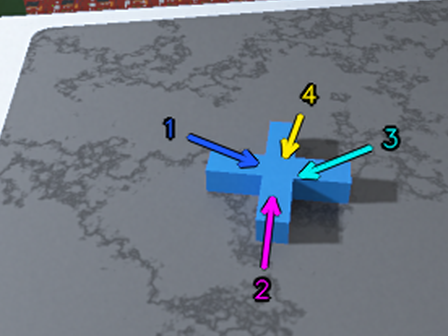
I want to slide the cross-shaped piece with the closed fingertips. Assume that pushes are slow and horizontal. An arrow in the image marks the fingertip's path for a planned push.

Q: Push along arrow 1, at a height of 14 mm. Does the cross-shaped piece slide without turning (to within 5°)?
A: No
